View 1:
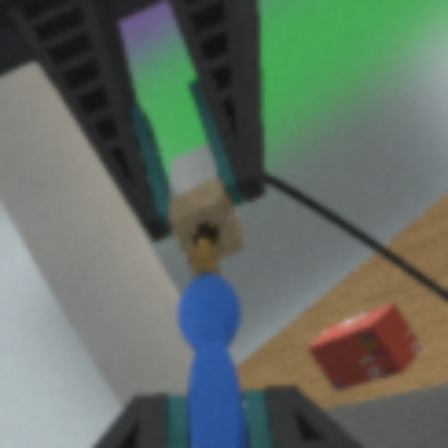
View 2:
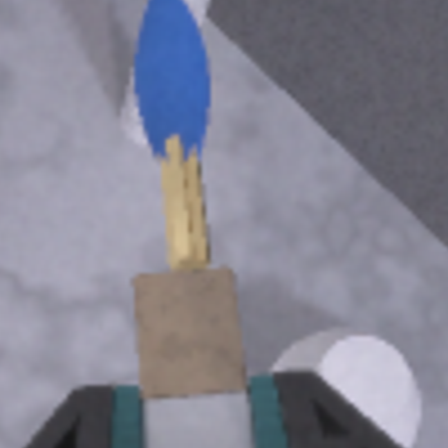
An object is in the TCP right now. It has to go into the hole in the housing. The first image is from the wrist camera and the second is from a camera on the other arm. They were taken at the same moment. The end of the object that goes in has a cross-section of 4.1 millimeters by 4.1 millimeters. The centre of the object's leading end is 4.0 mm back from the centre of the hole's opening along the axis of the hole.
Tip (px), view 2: (190, 267)
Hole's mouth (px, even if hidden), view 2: (184, 296)
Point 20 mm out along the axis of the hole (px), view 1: (210, 277)
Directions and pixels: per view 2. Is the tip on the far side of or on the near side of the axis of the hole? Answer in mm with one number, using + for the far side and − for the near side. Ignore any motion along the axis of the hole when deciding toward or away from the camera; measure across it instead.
1
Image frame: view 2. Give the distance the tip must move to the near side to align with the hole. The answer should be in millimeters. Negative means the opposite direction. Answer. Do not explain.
1
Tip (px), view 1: (204, 249)
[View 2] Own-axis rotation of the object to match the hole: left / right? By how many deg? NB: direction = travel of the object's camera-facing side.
Hard to tell from this view: probably between 1.0° right and 38.0° right. I'd look again from closer, or from another side.
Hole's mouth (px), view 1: (206, 235)
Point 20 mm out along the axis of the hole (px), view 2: (170, 144)
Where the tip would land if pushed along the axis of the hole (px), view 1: (203, 242)
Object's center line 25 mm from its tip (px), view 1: (208, 306)
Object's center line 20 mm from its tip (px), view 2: (176, 121)
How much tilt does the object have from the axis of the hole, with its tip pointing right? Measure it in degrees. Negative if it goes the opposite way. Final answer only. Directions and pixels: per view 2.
0.2
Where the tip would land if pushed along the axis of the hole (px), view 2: (193, 299)
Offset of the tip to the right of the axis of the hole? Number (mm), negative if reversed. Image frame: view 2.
1
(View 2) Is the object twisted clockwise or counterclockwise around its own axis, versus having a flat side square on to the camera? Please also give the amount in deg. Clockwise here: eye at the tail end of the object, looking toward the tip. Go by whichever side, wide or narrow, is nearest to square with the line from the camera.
Can't tell exactly from this view: probably between 36.0° clockwise and 11.0° counterclockwise. A closer look or another angle would help.
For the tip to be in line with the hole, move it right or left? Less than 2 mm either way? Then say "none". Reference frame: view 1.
none
